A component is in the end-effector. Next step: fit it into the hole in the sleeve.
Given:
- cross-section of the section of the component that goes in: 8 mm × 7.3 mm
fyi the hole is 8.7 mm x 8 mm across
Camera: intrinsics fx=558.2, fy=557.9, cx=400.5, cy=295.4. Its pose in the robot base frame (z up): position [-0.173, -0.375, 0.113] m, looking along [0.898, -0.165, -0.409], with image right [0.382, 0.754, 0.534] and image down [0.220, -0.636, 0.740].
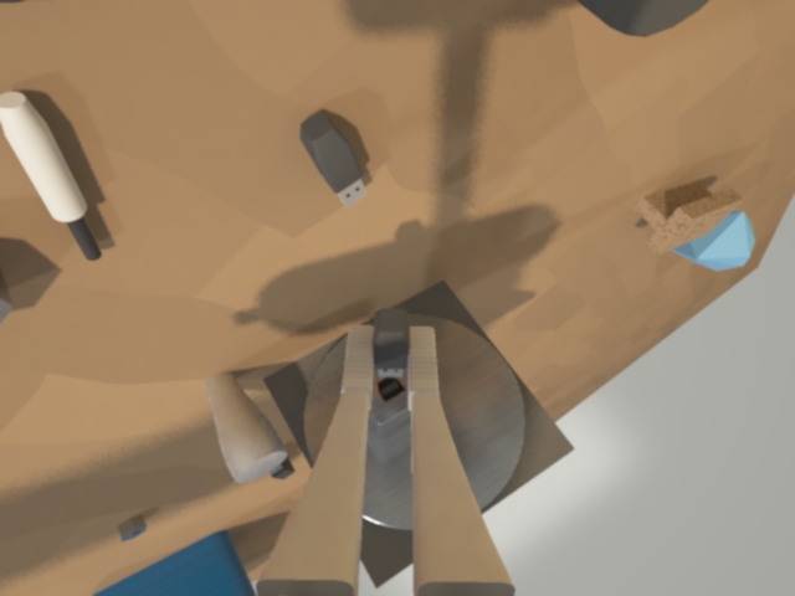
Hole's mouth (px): (389, 387)
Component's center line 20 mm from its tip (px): (391, 342)
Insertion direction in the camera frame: [-0.01, 0.49, 0.87]
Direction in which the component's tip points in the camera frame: [-0.02, 0.50, 0.87]
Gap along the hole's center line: 18 mm
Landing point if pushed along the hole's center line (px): (391, 385)
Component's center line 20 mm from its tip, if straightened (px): (390, 342)
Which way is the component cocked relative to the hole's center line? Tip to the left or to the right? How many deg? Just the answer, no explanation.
1° left
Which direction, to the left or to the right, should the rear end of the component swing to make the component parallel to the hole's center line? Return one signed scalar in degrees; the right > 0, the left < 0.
-1
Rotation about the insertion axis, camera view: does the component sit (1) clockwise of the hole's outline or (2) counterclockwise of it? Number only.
1
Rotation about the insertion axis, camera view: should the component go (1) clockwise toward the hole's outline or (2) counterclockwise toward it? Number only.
2
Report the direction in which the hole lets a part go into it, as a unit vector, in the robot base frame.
[0.89, -0.46, 0.00]
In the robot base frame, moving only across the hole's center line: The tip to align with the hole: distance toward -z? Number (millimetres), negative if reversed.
0
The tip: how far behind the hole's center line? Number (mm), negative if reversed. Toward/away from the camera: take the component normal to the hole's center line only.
1
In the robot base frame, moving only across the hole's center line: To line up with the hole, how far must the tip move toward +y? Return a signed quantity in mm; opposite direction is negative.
-1
